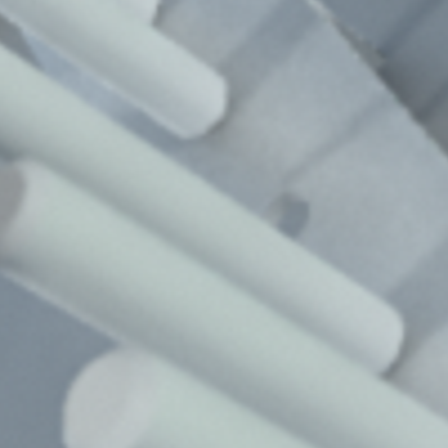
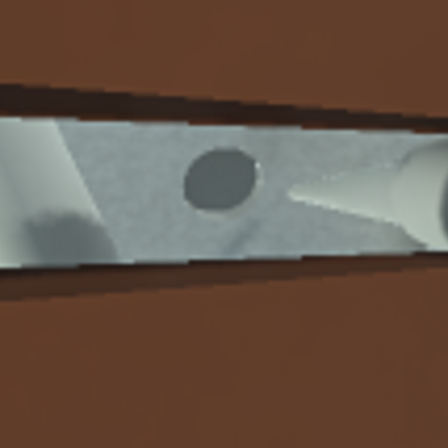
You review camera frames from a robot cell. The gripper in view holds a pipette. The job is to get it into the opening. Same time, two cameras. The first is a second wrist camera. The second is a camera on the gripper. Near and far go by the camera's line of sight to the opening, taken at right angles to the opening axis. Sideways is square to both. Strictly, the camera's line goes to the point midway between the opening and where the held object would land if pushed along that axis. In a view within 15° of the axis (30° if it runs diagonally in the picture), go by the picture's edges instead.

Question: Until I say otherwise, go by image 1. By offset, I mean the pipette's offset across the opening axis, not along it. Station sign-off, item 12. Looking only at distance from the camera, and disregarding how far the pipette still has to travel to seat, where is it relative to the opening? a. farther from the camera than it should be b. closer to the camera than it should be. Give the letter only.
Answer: a
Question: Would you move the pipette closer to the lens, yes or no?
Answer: Yes
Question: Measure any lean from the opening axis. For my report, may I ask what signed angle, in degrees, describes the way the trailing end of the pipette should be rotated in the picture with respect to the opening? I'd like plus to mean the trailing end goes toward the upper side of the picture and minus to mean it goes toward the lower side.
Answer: +19°
